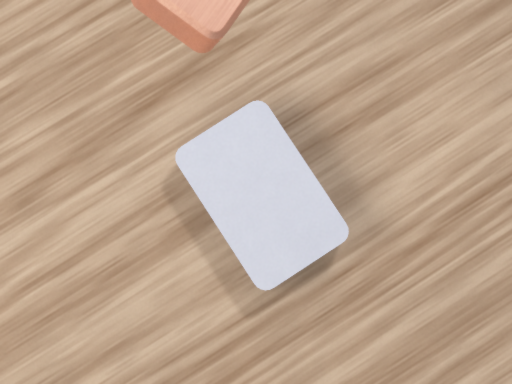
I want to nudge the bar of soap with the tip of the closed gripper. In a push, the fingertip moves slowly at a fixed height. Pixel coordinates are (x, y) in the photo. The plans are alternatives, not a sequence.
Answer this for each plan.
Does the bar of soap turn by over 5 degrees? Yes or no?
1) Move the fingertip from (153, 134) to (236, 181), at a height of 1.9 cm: No
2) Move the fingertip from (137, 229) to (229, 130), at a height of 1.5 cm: Yes
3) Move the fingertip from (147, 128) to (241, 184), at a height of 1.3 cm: No
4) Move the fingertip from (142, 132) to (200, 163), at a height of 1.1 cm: No
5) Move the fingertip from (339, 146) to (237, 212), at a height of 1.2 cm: No
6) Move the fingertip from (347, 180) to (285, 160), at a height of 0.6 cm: Yes
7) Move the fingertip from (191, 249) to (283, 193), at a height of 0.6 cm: Yes
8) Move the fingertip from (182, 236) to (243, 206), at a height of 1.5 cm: No
